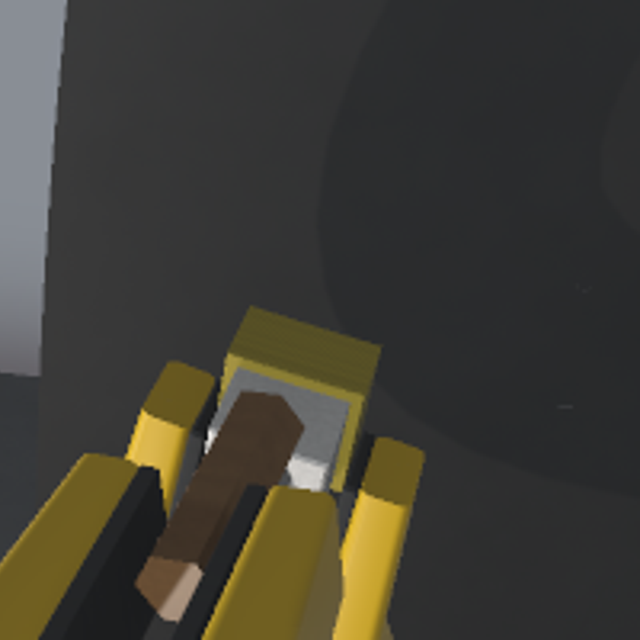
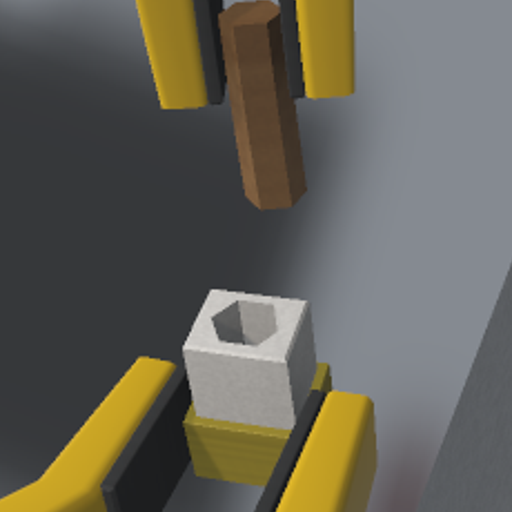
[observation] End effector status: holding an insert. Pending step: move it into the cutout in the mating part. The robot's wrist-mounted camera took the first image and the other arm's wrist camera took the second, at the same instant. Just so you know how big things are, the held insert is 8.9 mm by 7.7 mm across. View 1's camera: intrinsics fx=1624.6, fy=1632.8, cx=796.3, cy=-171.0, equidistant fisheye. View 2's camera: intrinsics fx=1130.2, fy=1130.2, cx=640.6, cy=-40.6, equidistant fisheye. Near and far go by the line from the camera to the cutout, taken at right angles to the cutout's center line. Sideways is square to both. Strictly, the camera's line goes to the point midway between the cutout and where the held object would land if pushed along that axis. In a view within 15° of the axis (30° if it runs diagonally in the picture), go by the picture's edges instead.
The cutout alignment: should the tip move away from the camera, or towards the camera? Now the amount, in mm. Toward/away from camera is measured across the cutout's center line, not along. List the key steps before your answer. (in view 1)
View 1: tip at [265, 422], cutout at [260, 489]
View 2: tip at [276, 193], cutout at [247, 322]
Let g be the gap along the axis, d the offset away from view 1's camera, and s the offset to the right in view 1
s ≈ -2.2 mm
In view 1 it looks -6.8 mm out along the axis: 0.67 g + 0.74 d + 0.01 s = -6.8
In view 2 it looks 17.6 mm out along the axis: 0.77 g - 0.55 d - 0.31 s = 17.6
Solving: g = 9.4 mm, d = -17.6 mm
Answer: Away, 17.6 mm
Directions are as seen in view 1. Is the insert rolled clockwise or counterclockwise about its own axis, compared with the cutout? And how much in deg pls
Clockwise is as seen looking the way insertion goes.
Counterclockwise, 16 degrees
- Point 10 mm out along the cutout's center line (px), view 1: [239, 543]
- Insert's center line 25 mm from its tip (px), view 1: [189, 571]
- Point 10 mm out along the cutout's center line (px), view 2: [238, 263]
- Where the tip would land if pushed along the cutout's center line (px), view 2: [281, 247]
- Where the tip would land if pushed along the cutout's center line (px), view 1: [285, 373]
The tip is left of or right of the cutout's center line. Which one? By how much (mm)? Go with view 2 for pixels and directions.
Right, 6.2 mm
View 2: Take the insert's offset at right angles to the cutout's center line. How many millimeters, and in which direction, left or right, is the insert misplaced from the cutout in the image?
6.2 mm, right
